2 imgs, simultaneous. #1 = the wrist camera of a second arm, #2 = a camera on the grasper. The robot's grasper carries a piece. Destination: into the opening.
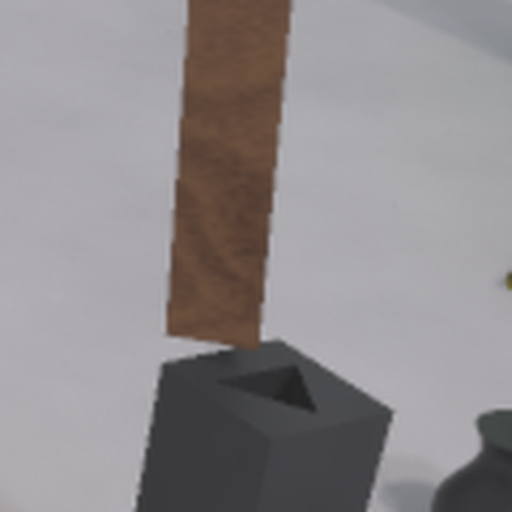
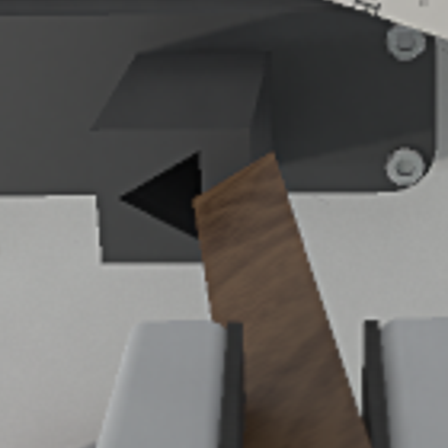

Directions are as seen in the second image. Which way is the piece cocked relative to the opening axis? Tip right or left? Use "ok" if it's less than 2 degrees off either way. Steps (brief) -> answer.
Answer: Tip at (246, 196)
50 mm back along its center line: (285, 347)
If it were straight, that would be at (211, 348)
The difference has a component of 69.8 px right
At about 9.07 px/mm, that's 69.8 / 9.07 = 7.7 mm
Its back end leans asin(7.7 / 50) = 9° that way, so its tip points left
Answer: Left

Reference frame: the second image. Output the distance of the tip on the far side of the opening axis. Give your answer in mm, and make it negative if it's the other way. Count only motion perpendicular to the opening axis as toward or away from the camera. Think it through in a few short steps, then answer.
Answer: The second image: tip at (246, 196), opening at (173, 197)
The first image: tip at (221, 335), opening at (275, 386)
Let g be the gap along the axis, d the offset away from the second image's camera, and s the offset to the right in the second image
s ≈ 9.9 mm
In the second image it looks -3.8 mm out along the axis: 0.36 g + 0.93 d - 0.06 s = -3.8
In the first image it looks 5.3 mm out along the axis: 0.9 g + 0.19 d + 0.38 s = 5.3
Solving: g = 2.7 mm, d = -4.5 mm
Answer: -4.5

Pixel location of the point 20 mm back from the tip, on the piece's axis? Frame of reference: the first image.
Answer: (234, 186)

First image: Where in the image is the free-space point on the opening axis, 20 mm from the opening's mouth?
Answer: (308, 242)

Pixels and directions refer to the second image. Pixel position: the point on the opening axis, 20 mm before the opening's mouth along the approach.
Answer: (155, 249)

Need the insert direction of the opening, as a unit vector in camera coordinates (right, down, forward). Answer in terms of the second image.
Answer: [0.03, -0.40, 0.92]

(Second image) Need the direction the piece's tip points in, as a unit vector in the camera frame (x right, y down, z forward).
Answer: [-0.13, -0.40, 0.91]

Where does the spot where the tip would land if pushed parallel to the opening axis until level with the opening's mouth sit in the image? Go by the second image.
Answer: (248, 190)

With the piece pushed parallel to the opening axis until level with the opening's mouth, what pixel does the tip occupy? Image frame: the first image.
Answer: (218, 353)

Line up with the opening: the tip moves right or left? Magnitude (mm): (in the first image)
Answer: 8.3 mm right
